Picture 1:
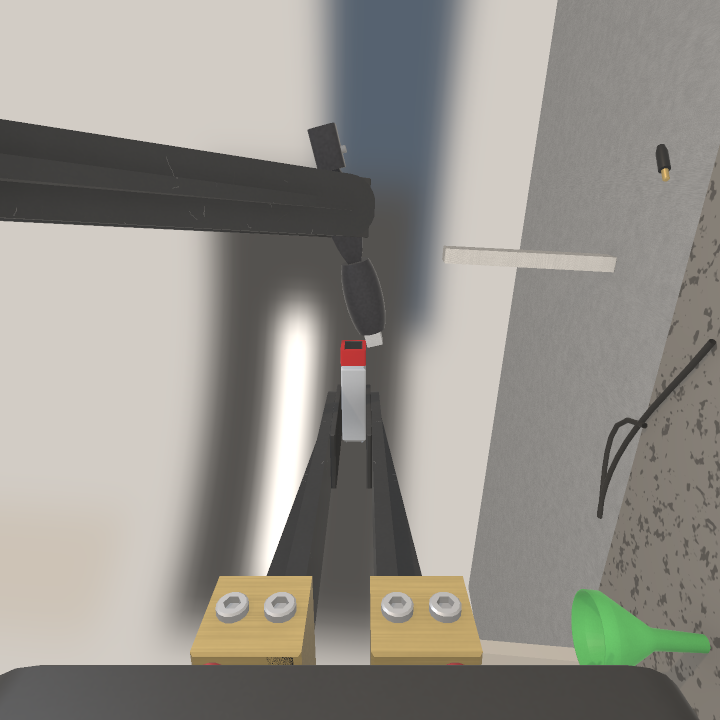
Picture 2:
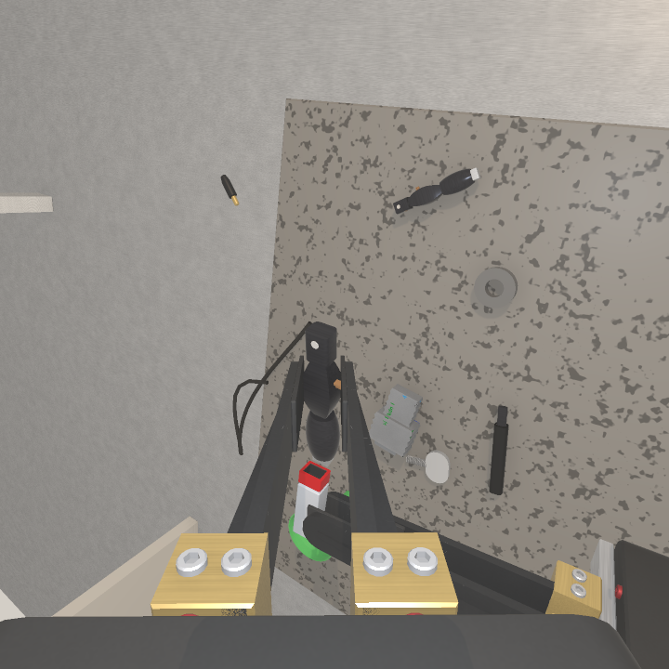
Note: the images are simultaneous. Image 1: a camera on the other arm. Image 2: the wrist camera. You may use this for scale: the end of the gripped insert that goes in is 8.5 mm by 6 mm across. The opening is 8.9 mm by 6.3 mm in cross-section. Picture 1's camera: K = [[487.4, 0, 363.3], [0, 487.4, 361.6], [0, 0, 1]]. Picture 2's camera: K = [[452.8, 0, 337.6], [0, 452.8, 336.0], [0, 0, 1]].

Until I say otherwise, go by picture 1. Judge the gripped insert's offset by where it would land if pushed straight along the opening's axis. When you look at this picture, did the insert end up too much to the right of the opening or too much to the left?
right

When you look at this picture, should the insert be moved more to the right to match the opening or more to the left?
left

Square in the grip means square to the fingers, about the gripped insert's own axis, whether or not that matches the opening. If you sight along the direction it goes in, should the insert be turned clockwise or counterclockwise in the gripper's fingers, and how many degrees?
Counterclockwise, 31 degrees

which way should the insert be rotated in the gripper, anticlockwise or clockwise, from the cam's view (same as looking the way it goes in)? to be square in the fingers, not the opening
anticlockwise

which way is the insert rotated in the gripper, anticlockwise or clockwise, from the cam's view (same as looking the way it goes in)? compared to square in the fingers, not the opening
clockwise

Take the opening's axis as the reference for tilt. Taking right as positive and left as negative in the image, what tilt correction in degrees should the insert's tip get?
-13°

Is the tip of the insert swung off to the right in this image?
Yes.

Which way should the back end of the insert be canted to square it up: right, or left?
It should be canted right.
